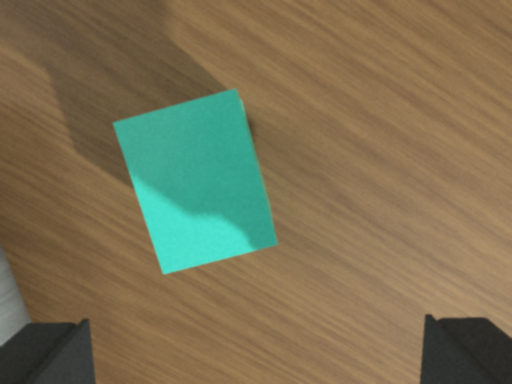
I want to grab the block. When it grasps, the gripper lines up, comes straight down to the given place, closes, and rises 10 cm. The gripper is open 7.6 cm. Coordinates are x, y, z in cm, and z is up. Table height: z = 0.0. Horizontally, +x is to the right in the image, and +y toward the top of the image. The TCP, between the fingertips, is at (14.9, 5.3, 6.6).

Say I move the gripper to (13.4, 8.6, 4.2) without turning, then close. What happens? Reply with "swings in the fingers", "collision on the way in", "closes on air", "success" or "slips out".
success

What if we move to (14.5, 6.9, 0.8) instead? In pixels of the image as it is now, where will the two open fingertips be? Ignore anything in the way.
(147, 224) and (344, 222)
